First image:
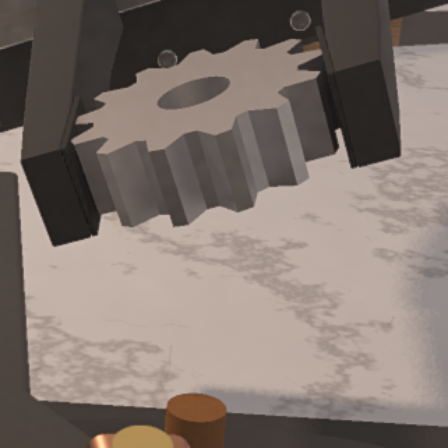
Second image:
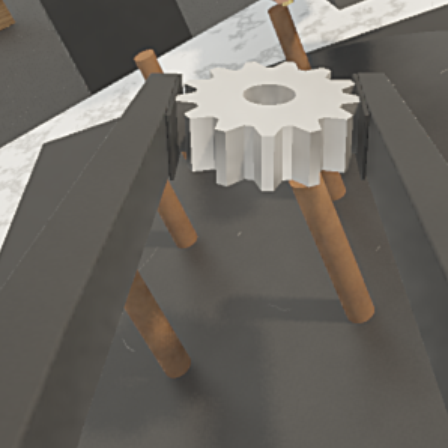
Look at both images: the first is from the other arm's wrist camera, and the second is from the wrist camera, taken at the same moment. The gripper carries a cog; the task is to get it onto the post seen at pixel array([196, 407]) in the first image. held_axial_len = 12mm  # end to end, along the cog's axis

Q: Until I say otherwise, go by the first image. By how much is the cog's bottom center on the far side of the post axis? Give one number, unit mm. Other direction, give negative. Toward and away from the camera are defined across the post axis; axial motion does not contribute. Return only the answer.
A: 25.5
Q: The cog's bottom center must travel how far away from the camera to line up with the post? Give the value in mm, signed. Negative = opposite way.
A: -25.5
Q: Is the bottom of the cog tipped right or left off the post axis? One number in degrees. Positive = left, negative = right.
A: -19.7
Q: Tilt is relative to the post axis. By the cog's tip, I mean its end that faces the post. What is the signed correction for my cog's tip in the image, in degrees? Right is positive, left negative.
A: -19.7°
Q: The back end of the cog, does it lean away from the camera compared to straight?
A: No
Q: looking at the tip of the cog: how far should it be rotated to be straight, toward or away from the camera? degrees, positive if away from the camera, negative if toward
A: -7.0°
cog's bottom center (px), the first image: [214, 163]
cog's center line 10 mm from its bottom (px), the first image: [197, 106]
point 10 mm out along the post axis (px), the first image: [201, 346]
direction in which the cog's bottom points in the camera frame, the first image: [0.32, 0.84, 0.44]
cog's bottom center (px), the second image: [269, 144]
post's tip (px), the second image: [304, 177]
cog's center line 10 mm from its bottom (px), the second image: [269, 103]
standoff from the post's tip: 29.6 mm
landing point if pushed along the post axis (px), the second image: [310, 240]
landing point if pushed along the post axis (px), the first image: [201, 334]
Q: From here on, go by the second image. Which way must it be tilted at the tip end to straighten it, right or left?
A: right
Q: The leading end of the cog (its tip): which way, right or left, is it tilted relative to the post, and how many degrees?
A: Left, 20.7°
